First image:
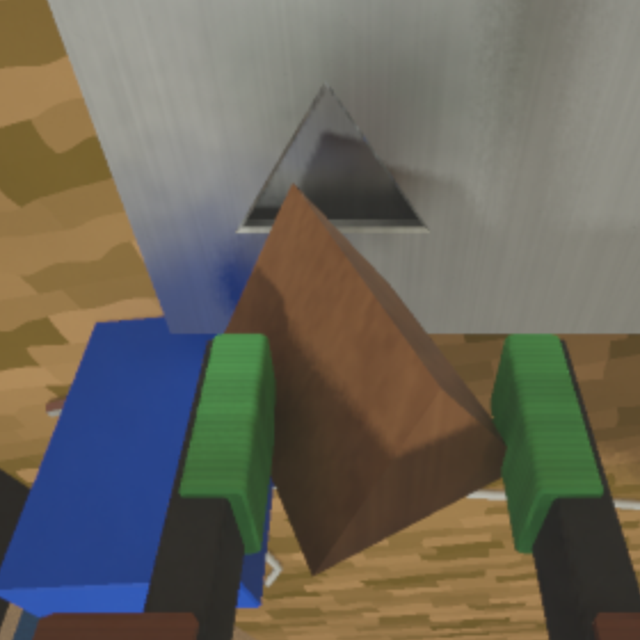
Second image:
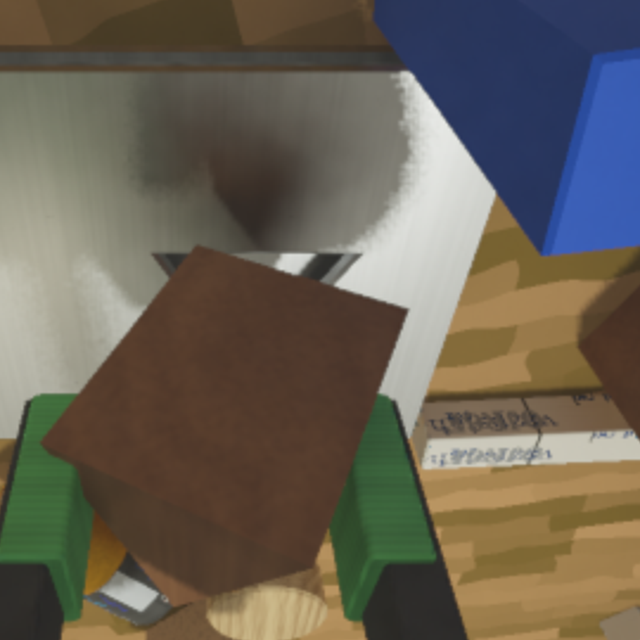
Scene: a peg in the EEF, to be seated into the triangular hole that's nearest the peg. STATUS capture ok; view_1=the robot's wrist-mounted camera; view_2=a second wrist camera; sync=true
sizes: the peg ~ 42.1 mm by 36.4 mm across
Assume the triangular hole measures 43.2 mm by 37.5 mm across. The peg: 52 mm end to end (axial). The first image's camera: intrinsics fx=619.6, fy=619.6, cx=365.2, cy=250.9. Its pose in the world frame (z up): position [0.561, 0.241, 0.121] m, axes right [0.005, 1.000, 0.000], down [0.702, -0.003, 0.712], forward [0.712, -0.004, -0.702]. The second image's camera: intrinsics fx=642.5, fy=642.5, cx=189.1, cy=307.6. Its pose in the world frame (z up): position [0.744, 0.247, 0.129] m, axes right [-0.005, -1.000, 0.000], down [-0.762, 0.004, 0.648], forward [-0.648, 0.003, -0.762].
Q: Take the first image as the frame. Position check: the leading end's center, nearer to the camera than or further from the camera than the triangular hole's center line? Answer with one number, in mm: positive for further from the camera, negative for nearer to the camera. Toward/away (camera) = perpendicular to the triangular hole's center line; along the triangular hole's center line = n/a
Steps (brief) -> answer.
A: The first image: leading end at [303, 276], triangular hole at [331, 189]
The second image: leading end at [290, 320], triangular hole at [253, 300]
Let g be the gap along the axis, d the offset away from the first image's camera, and s the offset to the right in the first image
s ≈ -4.5 mm
In the first image it looks 18.7 mm out along the axis: 0.64 g + 0.77 d + 0.02 s = 18.7
In the second image it looks 4.9 mm out along the axis: 0.64 g - 0.74 d - 0.2 s = 4.9
Solving: g = 17.6 mm, d = 9.8 mm
Answer: 9.8
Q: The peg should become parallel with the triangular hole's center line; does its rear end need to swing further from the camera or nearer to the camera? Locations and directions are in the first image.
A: Further
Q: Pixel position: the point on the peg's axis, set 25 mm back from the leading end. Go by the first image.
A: [354, 359]
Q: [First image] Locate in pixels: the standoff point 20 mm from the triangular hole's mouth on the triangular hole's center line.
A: [327, 253]
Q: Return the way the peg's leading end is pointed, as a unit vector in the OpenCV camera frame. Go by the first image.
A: [-0.45, -0.59, 0.67]
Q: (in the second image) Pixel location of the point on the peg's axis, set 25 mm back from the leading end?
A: [241, 410]
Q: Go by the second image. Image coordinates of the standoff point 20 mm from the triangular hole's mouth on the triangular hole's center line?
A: [260, 362]
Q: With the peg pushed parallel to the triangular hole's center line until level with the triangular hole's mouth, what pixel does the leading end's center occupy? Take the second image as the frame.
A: [281, 268]
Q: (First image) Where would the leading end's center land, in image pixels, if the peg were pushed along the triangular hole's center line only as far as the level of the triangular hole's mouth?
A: [308, 220]
